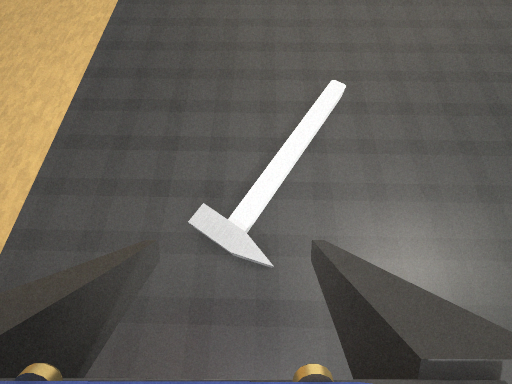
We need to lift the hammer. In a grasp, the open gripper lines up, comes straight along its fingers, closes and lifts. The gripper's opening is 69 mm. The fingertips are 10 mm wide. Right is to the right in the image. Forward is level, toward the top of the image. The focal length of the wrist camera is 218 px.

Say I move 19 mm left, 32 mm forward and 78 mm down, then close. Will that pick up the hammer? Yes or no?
No

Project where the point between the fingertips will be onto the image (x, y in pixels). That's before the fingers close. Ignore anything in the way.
[222, 224]

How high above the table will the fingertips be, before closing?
22 mm
